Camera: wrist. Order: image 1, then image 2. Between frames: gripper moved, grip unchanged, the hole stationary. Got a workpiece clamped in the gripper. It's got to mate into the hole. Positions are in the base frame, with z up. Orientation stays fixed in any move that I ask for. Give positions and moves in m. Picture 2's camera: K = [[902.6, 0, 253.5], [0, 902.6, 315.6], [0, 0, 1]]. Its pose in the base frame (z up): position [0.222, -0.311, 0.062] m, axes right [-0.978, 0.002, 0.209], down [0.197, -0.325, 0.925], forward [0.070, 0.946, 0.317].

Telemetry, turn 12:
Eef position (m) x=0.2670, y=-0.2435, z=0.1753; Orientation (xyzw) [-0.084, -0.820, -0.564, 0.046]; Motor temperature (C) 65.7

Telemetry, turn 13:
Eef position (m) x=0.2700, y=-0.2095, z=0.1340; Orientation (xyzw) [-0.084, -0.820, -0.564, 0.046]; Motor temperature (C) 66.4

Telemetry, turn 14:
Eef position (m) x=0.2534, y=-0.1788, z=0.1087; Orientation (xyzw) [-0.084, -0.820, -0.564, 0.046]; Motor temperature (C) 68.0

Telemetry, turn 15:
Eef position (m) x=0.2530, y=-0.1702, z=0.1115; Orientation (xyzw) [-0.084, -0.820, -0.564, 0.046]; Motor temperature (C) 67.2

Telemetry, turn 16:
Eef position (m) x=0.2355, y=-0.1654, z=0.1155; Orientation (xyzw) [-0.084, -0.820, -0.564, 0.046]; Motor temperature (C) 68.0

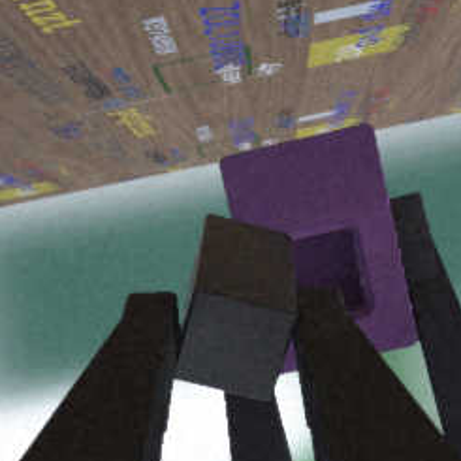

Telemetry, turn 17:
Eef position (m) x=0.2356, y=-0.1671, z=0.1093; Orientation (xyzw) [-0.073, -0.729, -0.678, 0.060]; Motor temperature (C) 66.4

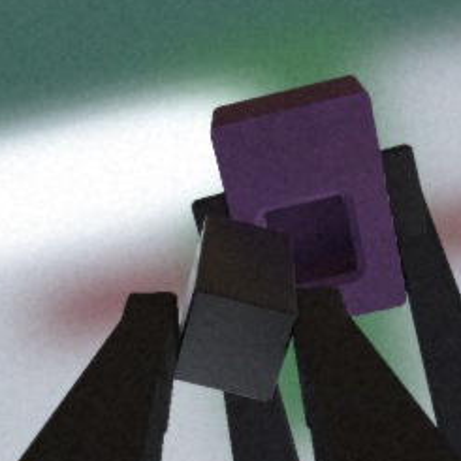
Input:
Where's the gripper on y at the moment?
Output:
-0.1671 m
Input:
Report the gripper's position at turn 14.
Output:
x=0.2534, y=-0.1788, z=0.1087
